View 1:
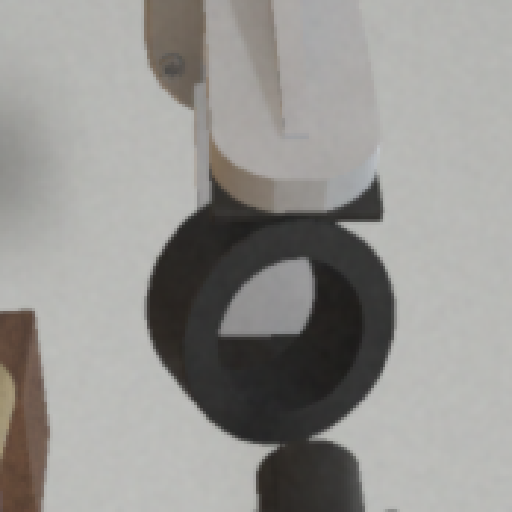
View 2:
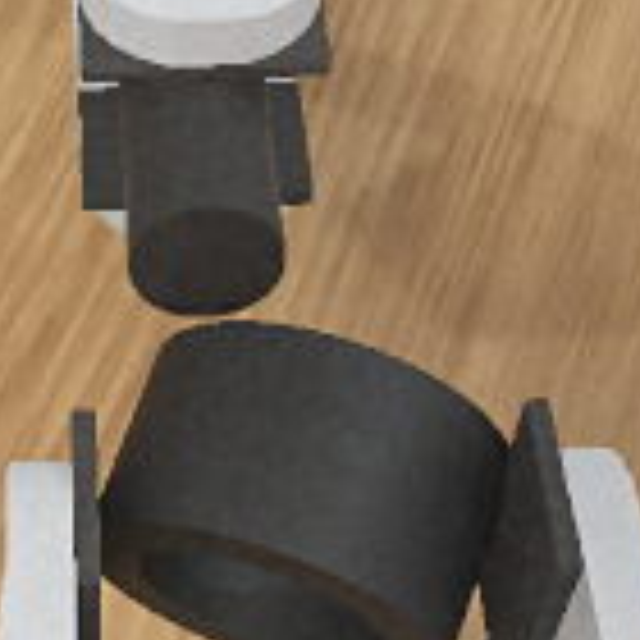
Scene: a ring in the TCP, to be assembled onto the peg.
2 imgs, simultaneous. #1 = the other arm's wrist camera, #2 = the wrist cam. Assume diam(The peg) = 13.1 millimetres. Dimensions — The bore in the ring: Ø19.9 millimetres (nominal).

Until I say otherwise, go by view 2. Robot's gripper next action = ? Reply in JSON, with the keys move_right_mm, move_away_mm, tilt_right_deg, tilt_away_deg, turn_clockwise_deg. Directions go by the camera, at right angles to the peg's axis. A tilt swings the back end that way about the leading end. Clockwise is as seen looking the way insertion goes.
{"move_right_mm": -8.6, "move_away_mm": -3.2, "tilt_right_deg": 25, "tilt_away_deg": -14, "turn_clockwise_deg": 0}
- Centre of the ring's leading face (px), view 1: [291, 338]
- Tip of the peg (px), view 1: [307, 474]
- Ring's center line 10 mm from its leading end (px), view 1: [264, 315]
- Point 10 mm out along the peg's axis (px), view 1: [302, 416]
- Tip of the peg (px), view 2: [207, 264]
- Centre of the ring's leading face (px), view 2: [332, 416]
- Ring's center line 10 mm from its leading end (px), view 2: [290, 529]
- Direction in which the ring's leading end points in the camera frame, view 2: [0.36, -0.90, 0.24]
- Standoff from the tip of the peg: 15 mm
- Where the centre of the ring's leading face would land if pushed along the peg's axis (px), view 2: [313, 277]
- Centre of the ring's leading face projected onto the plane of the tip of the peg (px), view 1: [299, 425]

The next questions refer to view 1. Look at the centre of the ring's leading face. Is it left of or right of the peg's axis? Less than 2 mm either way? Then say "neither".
neither
